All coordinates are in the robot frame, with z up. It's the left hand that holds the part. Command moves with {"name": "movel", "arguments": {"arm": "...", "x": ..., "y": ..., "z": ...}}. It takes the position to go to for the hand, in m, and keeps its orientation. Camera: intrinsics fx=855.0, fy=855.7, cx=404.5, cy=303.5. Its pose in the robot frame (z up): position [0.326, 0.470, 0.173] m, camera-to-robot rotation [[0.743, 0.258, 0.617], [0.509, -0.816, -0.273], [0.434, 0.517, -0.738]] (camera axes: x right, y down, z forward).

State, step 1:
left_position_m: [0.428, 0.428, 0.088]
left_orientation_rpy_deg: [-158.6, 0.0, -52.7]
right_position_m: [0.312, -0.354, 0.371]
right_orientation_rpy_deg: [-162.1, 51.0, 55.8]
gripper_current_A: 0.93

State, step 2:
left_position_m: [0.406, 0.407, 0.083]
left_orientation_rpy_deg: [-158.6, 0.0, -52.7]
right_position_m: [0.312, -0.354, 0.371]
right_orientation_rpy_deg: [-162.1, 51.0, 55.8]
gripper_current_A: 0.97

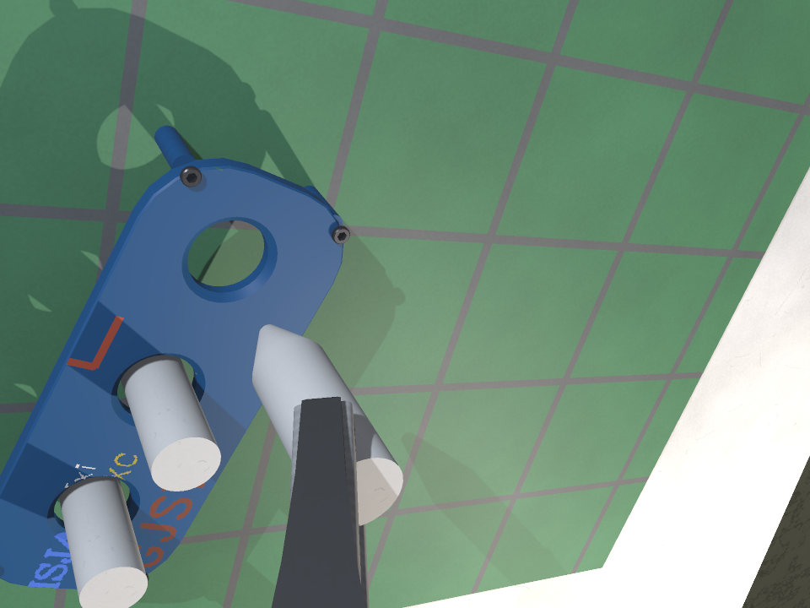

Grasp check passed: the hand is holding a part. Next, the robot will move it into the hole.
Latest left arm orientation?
[-158.6, 0.0, -52.7]

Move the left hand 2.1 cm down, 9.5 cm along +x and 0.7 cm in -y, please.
{"name": "movel", "arguments": {"arm": "left", "x": 0.501, "y": 0.400, "z": 0.062}}

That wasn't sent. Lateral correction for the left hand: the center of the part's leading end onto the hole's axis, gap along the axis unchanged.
{"name": "movel", "arguments": {"arm": "left", "x": 0.406, "y": 0.408, "z": 0.083}}
